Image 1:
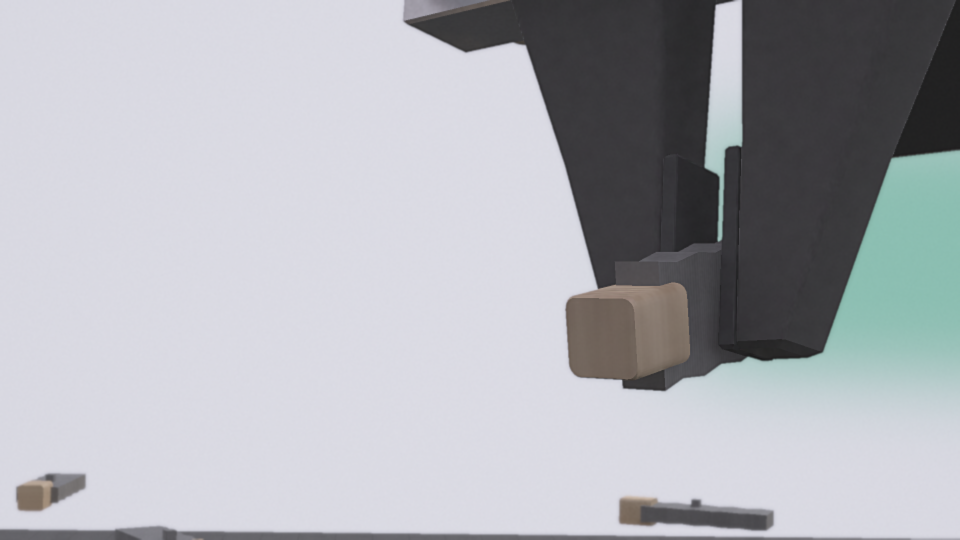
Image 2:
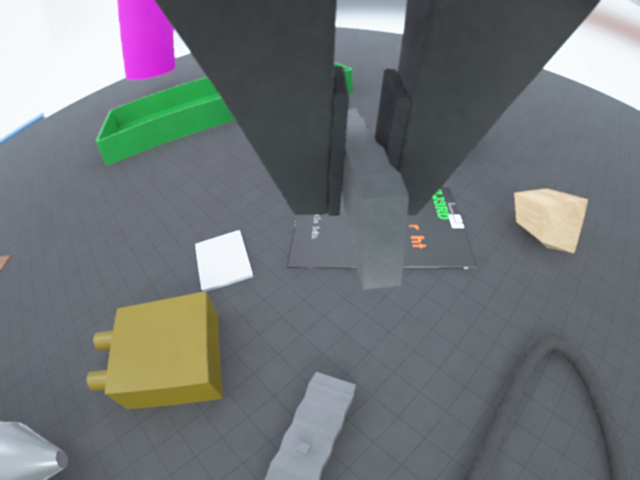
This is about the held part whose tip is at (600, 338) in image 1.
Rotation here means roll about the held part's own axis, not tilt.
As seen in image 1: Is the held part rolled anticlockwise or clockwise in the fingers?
Clockwise

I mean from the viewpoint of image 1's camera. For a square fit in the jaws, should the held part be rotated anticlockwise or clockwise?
Anticlockwise

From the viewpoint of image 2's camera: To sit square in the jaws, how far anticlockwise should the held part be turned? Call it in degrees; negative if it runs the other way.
-5
